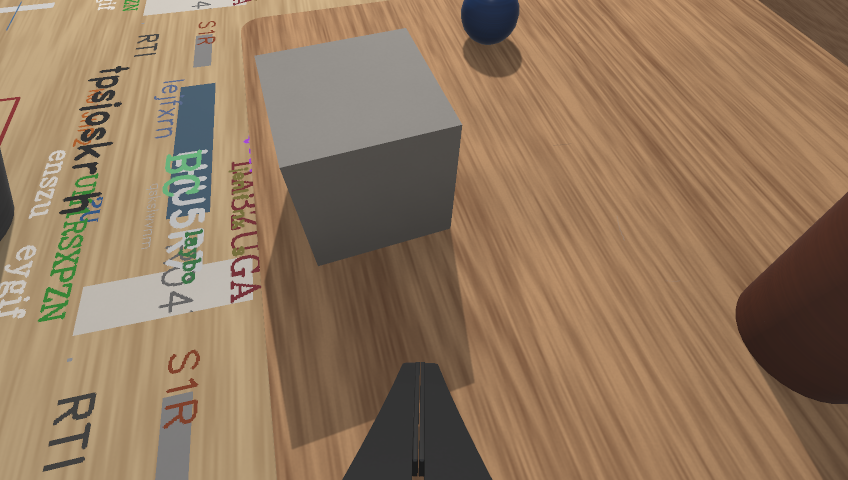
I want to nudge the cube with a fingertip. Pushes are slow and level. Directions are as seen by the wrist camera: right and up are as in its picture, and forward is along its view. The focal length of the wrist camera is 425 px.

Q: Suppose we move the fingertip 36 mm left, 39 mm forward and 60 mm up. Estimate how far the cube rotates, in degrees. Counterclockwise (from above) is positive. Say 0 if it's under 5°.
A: -32

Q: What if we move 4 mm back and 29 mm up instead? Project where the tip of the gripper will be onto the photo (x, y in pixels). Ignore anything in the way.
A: (420, 269)

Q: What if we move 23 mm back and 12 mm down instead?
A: (419, 447)
